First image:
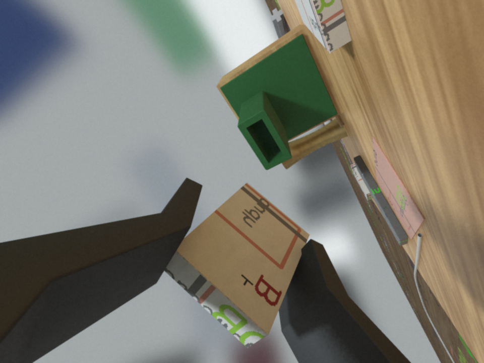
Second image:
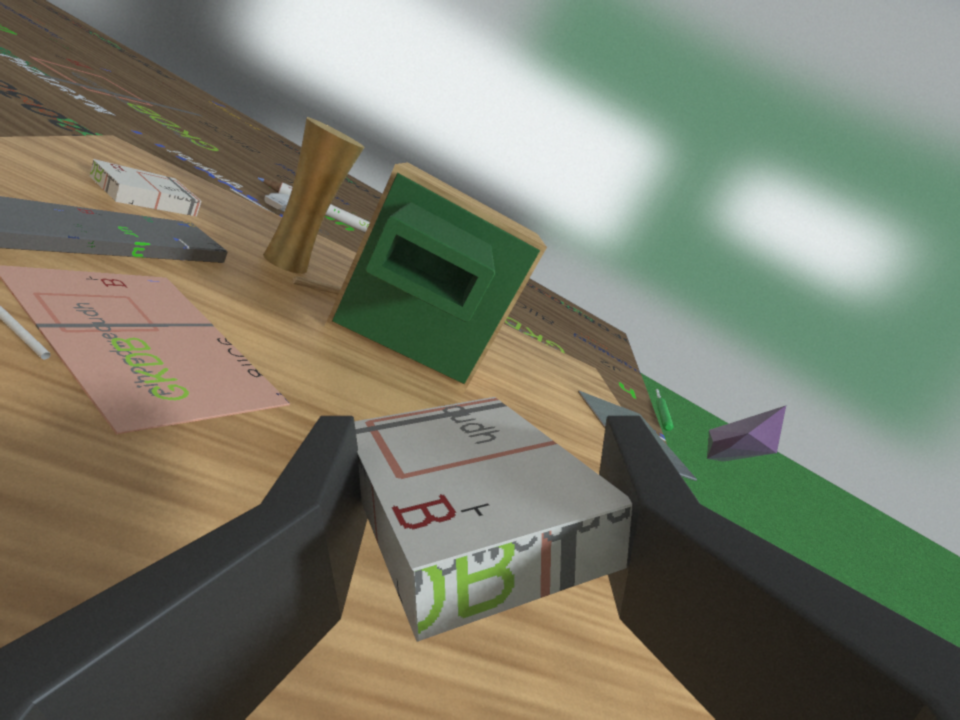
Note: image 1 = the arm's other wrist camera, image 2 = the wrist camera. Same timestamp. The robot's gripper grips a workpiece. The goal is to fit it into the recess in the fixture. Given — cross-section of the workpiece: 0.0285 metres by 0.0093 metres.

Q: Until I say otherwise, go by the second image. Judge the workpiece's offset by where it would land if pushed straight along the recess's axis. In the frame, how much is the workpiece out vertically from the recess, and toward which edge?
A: 9.7 mm, toward the bottom edge
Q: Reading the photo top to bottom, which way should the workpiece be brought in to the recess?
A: Toward the top
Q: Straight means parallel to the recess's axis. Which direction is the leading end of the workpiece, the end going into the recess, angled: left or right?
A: left
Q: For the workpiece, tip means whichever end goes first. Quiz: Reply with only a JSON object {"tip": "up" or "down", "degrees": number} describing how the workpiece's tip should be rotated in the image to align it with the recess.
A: {"tip": "up", "degrees": 5}
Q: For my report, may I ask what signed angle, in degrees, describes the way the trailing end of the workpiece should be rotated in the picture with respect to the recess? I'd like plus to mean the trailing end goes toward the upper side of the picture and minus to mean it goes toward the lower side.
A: -5°
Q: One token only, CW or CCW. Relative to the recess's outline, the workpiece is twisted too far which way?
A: CCW
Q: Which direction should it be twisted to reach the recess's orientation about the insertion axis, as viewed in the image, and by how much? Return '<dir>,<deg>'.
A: clockwise,28
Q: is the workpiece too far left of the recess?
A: no
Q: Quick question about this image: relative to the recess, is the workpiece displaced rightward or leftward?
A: It's displaced rightward.
